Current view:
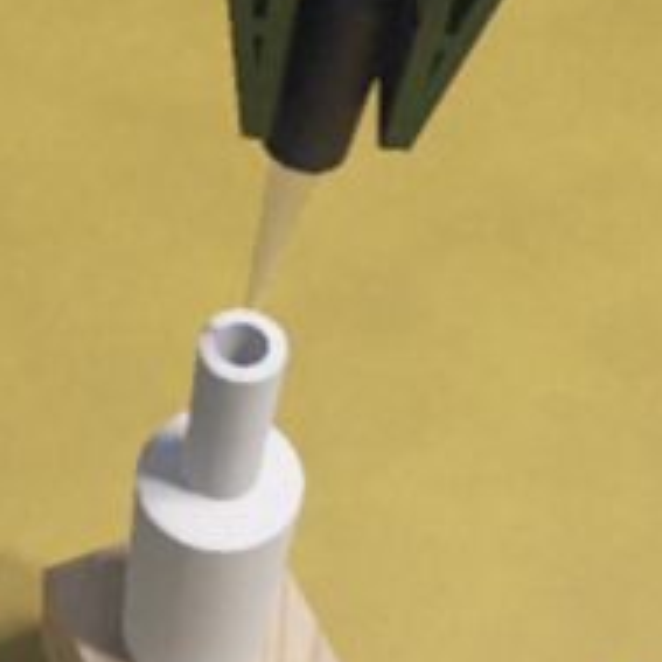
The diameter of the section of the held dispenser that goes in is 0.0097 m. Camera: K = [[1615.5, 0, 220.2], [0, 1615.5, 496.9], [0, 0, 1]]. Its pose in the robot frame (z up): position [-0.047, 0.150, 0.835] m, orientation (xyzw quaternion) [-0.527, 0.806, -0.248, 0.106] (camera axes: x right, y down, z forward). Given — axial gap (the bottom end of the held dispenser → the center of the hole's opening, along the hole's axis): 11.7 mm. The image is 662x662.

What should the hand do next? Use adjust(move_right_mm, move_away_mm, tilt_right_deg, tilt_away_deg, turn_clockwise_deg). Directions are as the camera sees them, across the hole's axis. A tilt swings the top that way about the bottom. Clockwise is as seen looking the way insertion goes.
adjust(-0.1, -0.1, -5, -1, 0)
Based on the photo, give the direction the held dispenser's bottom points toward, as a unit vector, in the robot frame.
[0.04, 0.09, -1.00]
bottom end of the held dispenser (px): (249, 305)
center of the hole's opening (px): (242, 344)
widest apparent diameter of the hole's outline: 56 px
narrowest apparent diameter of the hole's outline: 45 px
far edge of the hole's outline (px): (246, 322)
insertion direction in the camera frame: [-0.09, 0.51, 0.85]
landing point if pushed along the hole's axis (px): (243, 344)
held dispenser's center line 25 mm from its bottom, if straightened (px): (265, 213)
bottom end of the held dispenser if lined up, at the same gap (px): (249, 306)
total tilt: 5 degrees
